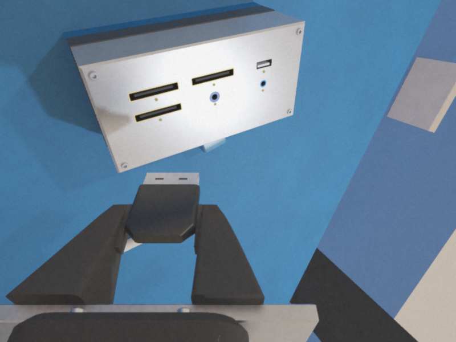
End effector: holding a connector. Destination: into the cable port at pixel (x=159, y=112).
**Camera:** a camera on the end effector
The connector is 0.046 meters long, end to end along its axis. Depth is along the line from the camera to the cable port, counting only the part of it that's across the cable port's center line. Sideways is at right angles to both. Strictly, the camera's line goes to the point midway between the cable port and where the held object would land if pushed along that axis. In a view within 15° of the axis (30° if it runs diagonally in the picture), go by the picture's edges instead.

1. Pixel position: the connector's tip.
x=173, y=175

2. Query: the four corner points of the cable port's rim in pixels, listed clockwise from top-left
x=134, y=115, x=180, y=102, x=181, y=109, x=136, y=122

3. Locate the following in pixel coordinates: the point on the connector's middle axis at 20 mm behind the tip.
x=167, y=199

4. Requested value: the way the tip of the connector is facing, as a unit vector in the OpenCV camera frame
[0.00, -0.61, 0.79]

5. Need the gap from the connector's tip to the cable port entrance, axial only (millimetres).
37

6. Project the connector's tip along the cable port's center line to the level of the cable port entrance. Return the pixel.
x=153, y=142

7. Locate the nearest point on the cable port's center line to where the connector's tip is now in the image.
x=181, y=142

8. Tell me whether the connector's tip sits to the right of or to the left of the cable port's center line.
left

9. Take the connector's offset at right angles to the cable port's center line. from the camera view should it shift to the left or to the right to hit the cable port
to the right

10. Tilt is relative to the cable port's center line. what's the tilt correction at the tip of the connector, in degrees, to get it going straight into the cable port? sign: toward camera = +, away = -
+13°

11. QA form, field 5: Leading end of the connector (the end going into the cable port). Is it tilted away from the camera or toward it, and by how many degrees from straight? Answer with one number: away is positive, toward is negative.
13°

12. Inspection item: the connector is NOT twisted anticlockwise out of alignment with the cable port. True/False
True

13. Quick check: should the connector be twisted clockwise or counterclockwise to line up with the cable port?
counterclockwise

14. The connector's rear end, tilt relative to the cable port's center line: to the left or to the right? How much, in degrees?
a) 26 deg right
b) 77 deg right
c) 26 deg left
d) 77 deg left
c

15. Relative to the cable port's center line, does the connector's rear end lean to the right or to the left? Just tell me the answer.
left

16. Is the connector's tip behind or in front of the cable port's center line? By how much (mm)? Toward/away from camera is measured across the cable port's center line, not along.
17 mm behind

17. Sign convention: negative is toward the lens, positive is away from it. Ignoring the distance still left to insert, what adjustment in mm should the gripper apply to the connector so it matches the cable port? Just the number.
-17

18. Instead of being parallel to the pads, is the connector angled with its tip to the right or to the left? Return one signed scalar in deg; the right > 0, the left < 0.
0
